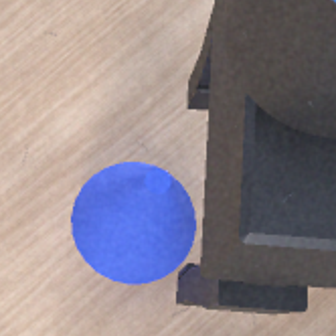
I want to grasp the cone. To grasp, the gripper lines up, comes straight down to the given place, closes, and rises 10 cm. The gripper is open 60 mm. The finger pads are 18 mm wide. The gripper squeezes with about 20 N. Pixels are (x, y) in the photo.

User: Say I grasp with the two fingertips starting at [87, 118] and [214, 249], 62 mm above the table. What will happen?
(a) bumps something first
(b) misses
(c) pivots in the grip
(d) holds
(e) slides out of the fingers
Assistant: d
